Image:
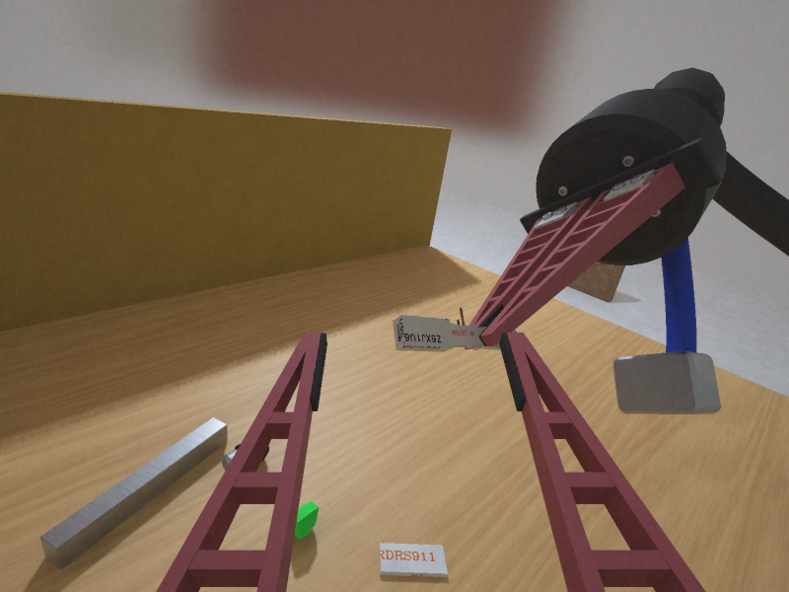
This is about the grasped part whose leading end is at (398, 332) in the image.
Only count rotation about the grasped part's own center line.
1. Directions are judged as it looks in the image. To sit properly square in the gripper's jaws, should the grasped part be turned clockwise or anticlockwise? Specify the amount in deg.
8.0° clockwise
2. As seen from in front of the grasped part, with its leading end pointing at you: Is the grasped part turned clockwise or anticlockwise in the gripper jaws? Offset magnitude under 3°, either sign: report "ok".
Anticlockwise
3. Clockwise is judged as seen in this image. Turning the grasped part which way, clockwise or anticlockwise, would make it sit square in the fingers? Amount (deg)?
8.0° clockwise
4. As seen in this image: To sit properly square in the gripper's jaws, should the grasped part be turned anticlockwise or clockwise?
Clockwise
